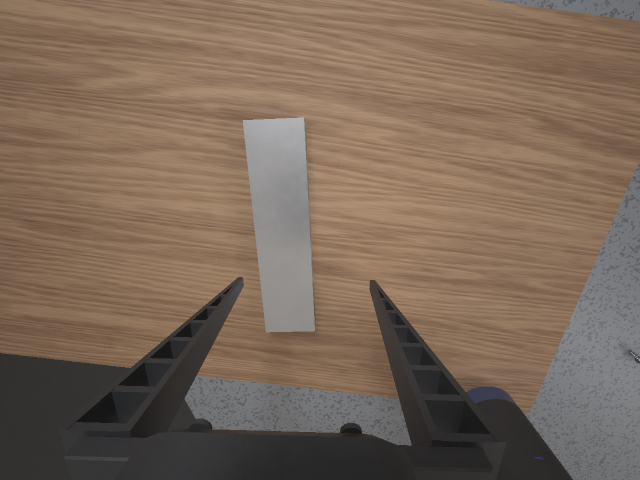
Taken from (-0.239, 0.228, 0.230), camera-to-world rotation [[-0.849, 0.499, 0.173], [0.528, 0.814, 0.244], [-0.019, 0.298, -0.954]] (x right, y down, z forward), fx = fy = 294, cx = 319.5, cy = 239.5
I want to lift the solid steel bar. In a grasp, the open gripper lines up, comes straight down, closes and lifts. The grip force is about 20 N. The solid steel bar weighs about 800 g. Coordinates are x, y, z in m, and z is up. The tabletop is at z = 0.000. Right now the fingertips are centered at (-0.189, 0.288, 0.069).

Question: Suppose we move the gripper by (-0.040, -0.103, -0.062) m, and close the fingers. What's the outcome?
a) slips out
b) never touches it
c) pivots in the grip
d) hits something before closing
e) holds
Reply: b

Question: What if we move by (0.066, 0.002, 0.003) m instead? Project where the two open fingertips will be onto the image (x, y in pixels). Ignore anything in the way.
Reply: (159, 335) and (279, 338)

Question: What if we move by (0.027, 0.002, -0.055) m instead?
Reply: (236, 269) and (331, 271)
